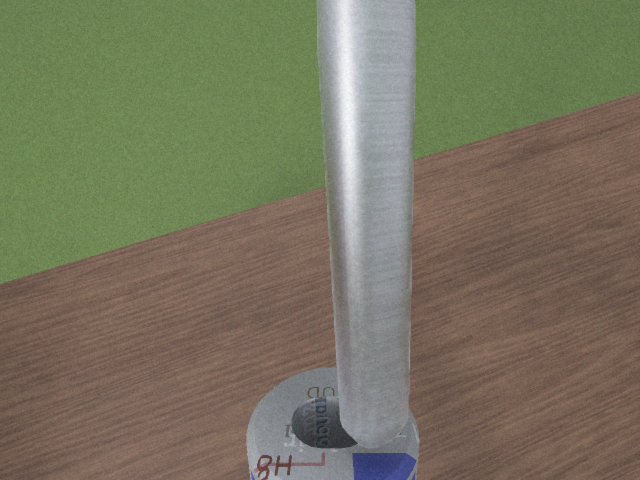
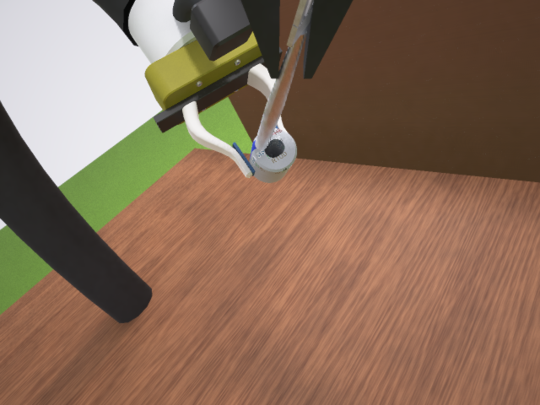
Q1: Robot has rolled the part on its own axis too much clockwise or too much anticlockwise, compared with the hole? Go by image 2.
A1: anticlockwise
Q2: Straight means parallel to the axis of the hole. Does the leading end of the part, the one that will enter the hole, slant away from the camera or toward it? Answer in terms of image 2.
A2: toward
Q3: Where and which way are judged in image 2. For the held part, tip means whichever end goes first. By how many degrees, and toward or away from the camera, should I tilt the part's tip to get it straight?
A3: 2 degrees, away from the camera.
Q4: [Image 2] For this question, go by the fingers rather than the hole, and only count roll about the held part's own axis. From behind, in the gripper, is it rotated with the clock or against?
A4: with
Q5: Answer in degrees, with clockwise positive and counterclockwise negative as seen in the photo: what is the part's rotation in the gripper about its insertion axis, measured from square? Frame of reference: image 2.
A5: +32°
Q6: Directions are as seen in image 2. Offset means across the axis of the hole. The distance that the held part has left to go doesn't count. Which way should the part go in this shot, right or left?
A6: It should go right.
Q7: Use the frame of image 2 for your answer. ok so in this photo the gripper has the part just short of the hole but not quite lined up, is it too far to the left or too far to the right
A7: too far to the left
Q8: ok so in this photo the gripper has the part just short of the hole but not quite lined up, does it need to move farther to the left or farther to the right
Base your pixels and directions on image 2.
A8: farther to the right
